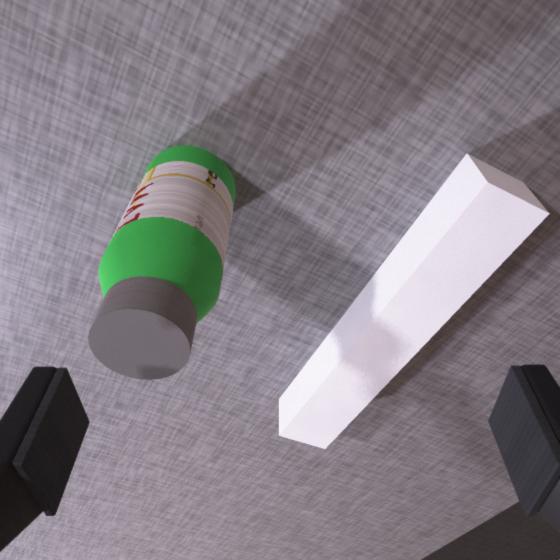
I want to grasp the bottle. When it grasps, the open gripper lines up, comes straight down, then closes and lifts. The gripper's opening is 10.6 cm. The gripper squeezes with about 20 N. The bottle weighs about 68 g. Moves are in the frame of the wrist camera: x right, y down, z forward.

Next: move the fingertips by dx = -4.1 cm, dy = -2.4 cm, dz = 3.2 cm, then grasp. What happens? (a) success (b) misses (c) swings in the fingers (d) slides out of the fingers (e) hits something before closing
a

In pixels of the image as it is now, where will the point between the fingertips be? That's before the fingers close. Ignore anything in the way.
[157, 295]
